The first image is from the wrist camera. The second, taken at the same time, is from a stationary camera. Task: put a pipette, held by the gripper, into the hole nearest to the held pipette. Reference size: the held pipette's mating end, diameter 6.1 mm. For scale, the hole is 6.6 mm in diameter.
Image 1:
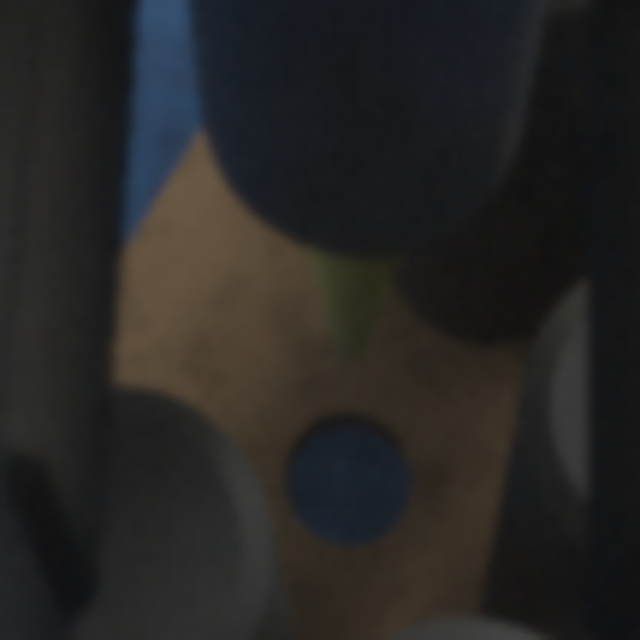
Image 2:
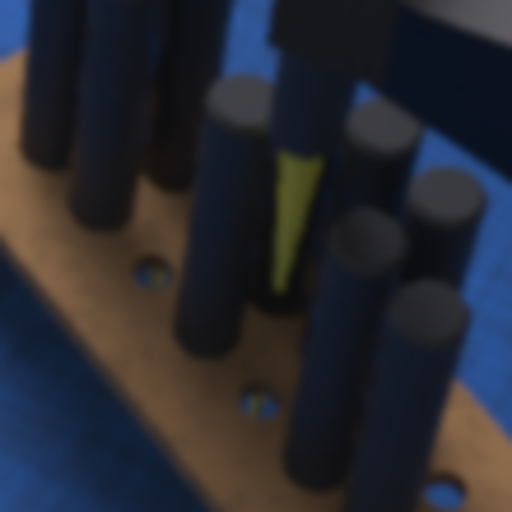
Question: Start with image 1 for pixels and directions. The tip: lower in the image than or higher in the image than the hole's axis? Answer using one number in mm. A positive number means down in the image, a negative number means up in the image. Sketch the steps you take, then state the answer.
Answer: Tip at (350, 347), hole at (348, 478)
Gap along the axis ≈ 30.9 mm
Pushed straight in, it lands at (356, 464)
Its miss has a component of 13.6 px up in the image
Scale that way ≈ 20.49 px/mm
Offset = 13.6 / 20.49 = 0.7 mm
Answer: -0.7
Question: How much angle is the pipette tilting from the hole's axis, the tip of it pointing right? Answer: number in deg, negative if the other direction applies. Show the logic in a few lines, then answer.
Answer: Tip at (350, 347)
30 mm back along its center line: (357, 165)
If it were straight, that would be at (342, 182)
The difference has a component of 15.7 px right
At about 28.17 px/mm, that's 15.7 / 28.17 = 0.6 mm
Its top leans asin(0.6 / 30) = 1° that way, so its tip points left
Answer: -1
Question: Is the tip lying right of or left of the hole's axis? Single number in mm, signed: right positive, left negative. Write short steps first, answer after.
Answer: Tip at (350, 347), hole at (348, 478)
Gap along the axis ≈ 30.9 mm
Pushed straight in, it lands at (356, 464)
Its miss has a component of 8.9 px right
Scale that way ≈ 19.43 px/mm
Offset = 8.9 / 19.43 = 0.5 mm
Answer: 0.5
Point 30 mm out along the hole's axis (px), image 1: (340, 367)
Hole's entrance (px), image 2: (260, 399)
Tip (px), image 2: (279, 287)
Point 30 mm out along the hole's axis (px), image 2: (281, 294)
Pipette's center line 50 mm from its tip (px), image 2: (314, 80)
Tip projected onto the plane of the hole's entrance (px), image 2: (257, 395)
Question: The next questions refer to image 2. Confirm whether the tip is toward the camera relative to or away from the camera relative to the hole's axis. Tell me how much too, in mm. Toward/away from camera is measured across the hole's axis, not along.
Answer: Away, 0.6 mm
